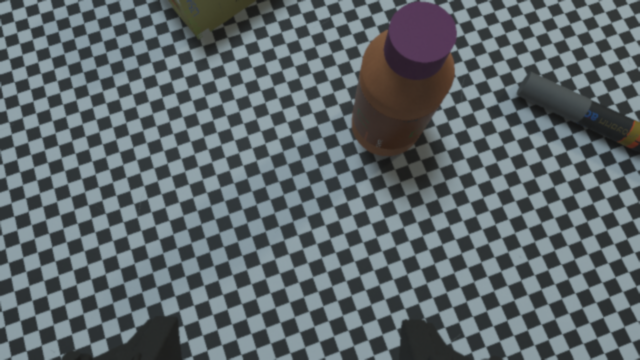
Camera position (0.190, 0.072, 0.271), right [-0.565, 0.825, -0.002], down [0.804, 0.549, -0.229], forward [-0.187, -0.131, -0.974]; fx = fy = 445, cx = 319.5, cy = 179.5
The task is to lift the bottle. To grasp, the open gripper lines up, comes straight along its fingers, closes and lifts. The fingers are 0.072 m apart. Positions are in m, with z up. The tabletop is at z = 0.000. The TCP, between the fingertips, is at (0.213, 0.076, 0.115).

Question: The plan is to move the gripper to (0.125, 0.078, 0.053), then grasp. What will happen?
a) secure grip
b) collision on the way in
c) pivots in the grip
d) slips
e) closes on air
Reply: e

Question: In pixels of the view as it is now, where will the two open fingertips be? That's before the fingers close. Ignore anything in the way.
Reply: (331, 180) and (475, 182)

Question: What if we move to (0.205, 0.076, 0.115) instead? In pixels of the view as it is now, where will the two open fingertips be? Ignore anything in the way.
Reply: (197, 325) and (412, 327)
